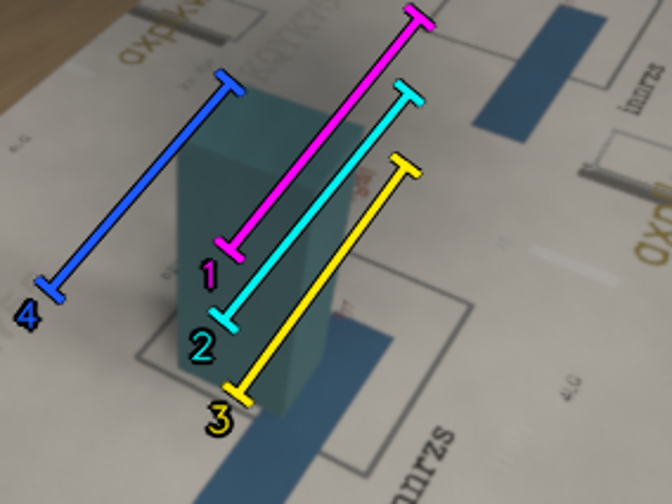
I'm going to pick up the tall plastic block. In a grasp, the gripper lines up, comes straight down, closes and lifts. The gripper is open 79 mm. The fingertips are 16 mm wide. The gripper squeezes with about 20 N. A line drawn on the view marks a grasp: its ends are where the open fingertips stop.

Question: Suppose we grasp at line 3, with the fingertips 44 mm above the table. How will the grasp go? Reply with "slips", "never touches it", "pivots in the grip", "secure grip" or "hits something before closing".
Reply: secure grip
